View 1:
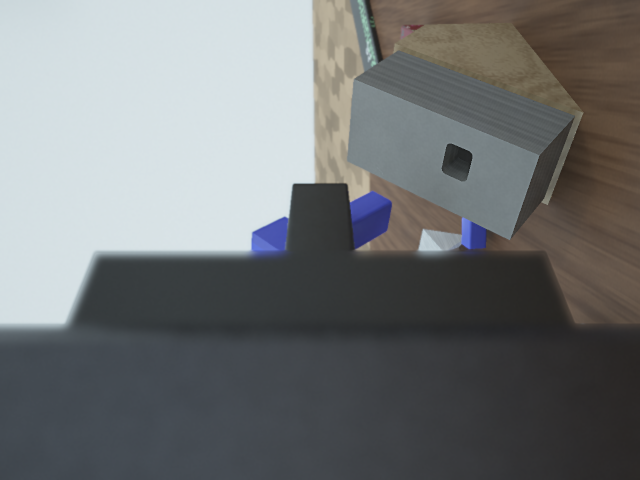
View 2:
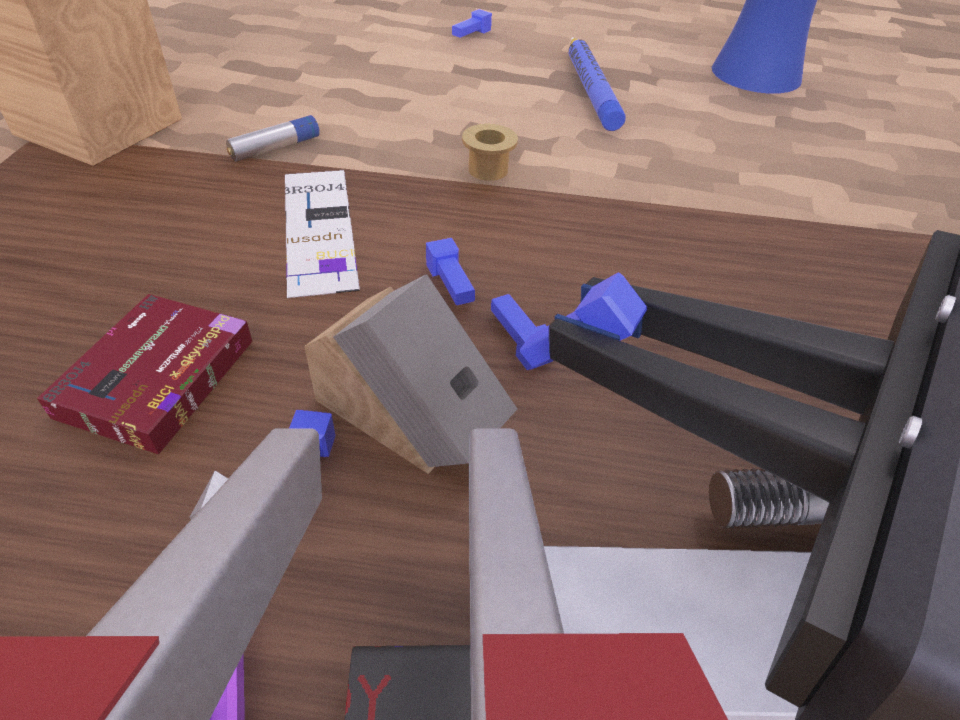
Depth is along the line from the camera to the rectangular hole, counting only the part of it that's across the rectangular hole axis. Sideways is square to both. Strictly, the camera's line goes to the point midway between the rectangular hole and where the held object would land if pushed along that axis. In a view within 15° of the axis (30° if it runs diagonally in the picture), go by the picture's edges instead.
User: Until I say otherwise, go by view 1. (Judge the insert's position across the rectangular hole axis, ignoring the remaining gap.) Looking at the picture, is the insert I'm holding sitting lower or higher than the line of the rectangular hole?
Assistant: higher
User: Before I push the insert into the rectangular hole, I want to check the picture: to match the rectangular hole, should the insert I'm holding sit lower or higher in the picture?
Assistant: lower
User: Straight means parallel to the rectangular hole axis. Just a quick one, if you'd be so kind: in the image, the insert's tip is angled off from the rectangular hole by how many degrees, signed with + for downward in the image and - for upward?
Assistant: +9°
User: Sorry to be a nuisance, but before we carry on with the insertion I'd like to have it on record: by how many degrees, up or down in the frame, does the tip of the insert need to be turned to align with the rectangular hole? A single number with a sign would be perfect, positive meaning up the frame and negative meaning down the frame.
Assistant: +9°
